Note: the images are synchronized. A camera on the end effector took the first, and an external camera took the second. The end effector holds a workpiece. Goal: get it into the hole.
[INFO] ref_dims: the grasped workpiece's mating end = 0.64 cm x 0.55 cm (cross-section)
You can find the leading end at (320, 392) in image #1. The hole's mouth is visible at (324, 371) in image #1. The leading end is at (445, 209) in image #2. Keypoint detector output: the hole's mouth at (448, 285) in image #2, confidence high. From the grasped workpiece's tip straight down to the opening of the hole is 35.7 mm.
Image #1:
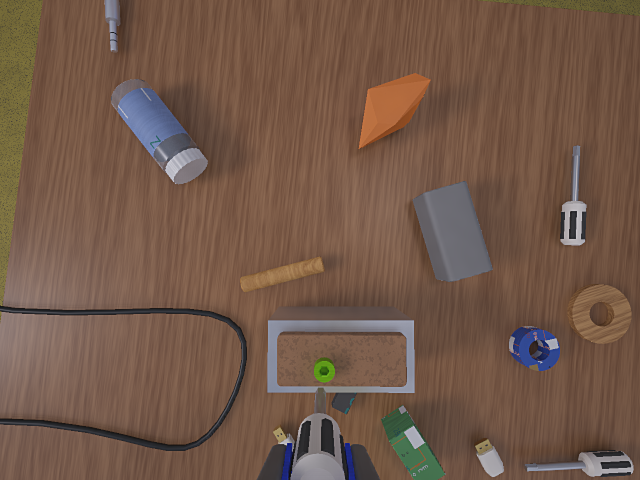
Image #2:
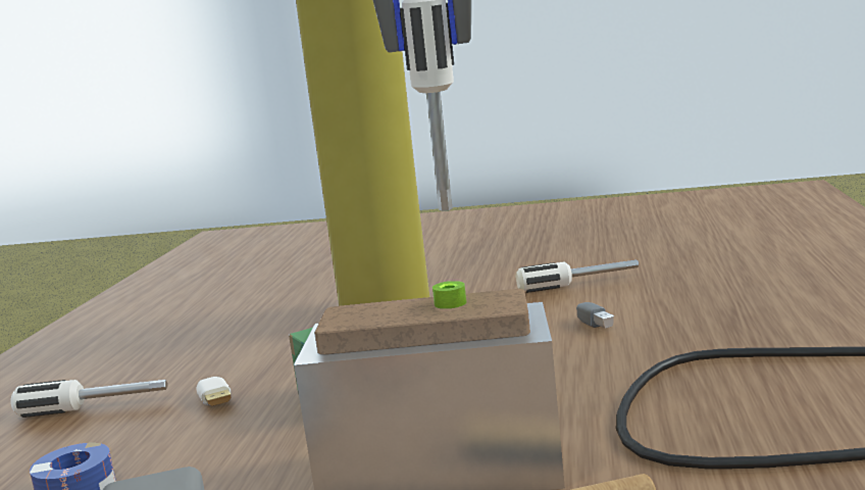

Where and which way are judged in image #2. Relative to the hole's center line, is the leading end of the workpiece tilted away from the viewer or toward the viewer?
Away
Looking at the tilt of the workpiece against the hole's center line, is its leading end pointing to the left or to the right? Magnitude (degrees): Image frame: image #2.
0 degrees
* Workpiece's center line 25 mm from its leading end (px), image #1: (320, 407)
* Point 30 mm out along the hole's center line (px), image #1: (324, 388)
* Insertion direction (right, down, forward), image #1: [0.01, 0.03, 1.00]
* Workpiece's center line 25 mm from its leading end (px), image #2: (439, 155)
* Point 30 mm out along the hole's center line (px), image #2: (441, 222)
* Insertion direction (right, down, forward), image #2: [0.11, 0.96, 0.24]
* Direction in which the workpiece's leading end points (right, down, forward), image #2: [0.11, 0.95, 0.31]
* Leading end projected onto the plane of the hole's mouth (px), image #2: (454, 285)
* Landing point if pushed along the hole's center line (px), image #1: (320, 371)
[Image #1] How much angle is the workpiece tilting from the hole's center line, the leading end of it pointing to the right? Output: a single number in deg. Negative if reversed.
1
